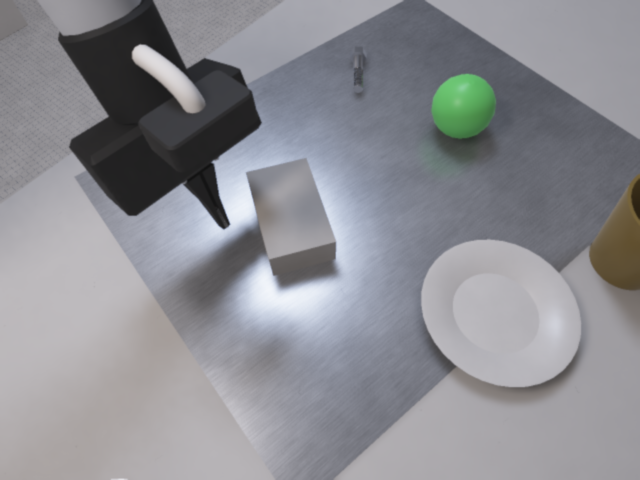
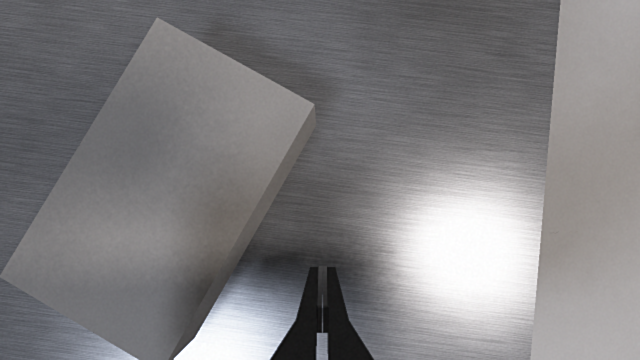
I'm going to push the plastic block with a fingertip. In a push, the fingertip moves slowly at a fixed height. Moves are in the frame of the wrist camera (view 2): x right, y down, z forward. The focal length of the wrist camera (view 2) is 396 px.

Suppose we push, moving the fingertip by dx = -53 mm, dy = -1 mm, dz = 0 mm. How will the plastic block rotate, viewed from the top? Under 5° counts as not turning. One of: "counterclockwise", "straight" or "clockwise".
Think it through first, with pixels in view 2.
The push goes from (322, 277) to (176, 275).
In view 2, it goes mostly left.
The center of mass is at (177, 191). Projected to the push's height, it's at (167, 190).
The push's line passes below the center of mass.
Pushing left, below the center of mass, turns it clockwise.
Answer: clockwise

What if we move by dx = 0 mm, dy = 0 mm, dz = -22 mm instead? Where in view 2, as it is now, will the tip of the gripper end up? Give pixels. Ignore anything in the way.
(323, 295)
